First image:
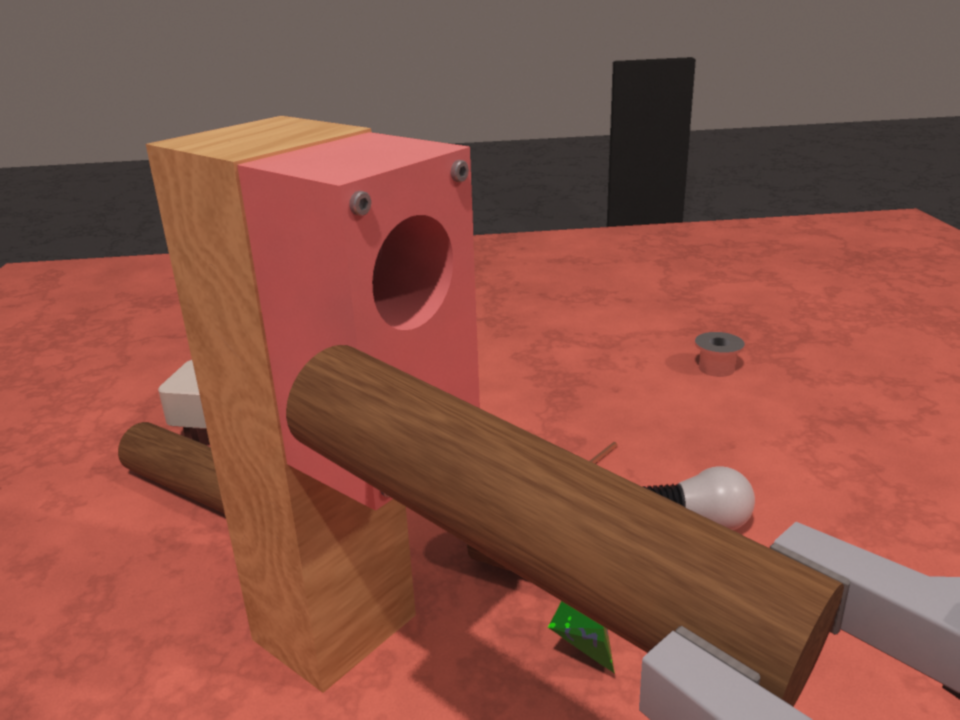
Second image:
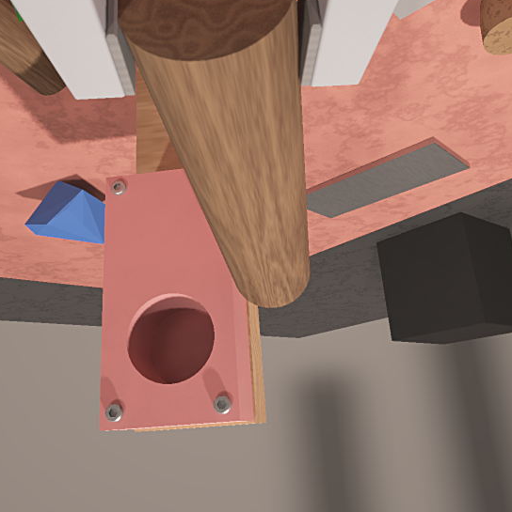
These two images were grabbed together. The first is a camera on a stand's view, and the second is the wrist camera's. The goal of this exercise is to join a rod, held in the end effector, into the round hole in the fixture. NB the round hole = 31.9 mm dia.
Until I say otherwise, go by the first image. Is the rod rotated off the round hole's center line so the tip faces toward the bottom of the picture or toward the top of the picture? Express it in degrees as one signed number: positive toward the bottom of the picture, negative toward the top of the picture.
-4
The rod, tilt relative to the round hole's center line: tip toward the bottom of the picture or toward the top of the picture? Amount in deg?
4° up
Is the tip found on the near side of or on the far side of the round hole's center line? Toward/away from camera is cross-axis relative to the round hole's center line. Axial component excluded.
Near side
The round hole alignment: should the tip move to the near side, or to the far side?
Far side
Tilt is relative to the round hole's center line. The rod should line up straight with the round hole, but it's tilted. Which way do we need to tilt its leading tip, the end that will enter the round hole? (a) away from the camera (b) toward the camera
a
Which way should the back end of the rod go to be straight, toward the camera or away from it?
Toward the camera, by 2°.
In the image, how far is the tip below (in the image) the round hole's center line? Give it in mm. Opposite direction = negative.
37
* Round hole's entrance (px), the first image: (414, 273)
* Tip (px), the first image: (329, 395)
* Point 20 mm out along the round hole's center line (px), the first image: (471, 288)
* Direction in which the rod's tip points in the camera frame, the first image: [-0.77, -0.34, 0.55]
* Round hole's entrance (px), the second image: (170, 337)
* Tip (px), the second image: (271, 270)
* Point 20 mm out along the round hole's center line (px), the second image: (153, 328)
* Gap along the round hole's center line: 5 mm
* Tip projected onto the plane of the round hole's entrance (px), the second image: (272, 274)
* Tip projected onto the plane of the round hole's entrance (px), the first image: (316, 390)
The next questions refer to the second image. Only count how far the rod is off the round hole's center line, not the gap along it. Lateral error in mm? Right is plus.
37 mm
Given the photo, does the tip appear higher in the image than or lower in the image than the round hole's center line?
Higher
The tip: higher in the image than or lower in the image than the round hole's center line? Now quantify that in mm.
22 mm higher
